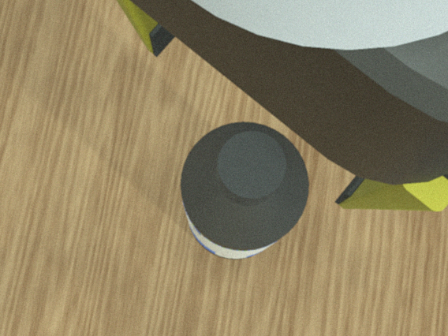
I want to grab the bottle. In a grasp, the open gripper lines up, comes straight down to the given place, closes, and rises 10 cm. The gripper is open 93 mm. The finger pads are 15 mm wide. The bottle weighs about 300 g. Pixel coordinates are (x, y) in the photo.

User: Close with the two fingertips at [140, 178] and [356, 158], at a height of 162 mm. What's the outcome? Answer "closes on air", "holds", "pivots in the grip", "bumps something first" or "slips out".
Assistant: holds
